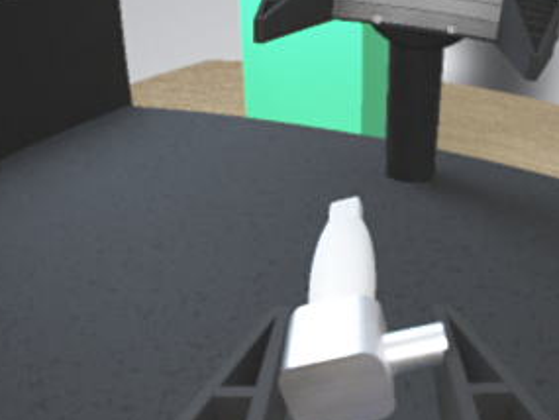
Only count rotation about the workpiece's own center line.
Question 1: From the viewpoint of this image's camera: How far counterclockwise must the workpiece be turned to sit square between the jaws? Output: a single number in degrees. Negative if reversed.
-14
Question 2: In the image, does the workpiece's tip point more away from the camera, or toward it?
away
